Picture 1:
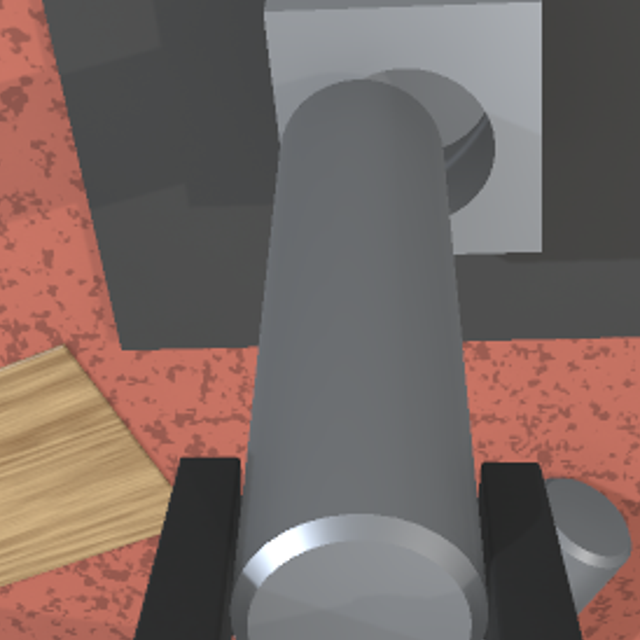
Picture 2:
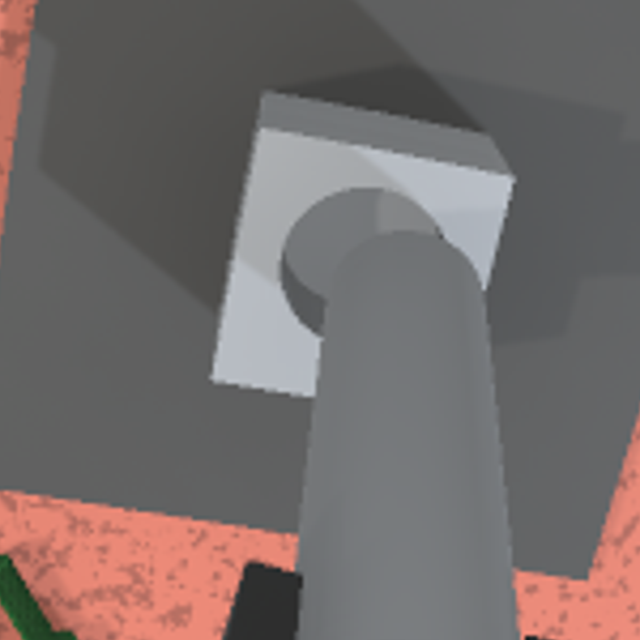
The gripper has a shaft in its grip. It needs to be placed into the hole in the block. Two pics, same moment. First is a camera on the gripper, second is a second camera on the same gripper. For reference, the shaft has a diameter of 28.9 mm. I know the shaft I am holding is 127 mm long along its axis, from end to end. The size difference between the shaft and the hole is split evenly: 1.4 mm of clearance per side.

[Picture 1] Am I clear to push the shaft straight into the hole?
Not yet. Tilt the shaft's rear end 2 deg left and 6 deg away from the camera, pivoting on its leading end. Move the shaft 8.2 mm right and 1.6 mm away from the camera. Then slide it straight in.
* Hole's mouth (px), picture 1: (407, 149)
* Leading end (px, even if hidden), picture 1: (361, 153)
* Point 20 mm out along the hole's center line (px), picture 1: (404, 208)
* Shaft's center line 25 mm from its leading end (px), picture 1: (361, 216)
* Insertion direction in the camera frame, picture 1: [0.02, -0.68, 0.74]
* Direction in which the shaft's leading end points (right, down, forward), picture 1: [-0.03, -0.59, 0.80]
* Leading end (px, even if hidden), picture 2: (405, 299)
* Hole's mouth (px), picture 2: (365, 269)
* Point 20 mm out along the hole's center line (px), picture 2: (370, 302)
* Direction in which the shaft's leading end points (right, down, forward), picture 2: [-0.03, -0.59, 0.80]
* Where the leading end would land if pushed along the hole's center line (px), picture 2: (403, 290)
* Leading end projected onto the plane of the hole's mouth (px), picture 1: (363, 137)
